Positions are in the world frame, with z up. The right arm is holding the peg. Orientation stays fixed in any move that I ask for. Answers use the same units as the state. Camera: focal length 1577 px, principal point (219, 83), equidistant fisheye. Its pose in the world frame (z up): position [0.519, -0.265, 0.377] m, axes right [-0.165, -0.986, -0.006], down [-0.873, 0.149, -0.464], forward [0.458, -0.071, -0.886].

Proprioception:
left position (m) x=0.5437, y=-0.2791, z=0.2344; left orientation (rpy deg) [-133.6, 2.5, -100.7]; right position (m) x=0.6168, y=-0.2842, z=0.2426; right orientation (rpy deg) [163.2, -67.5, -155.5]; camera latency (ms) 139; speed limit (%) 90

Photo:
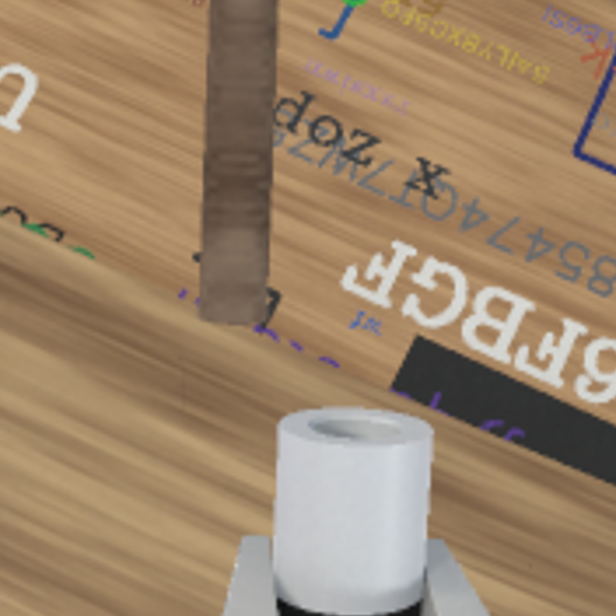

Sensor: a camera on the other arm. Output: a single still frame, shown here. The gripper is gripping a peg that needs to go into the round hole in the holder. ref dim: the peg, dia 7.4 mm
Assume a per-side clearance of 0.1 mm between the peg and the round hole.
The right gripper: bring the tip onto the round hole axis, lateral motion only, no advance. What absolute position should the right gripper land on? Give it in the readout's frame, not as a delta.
x=0.5969, y=-0.2916, z=0.2740
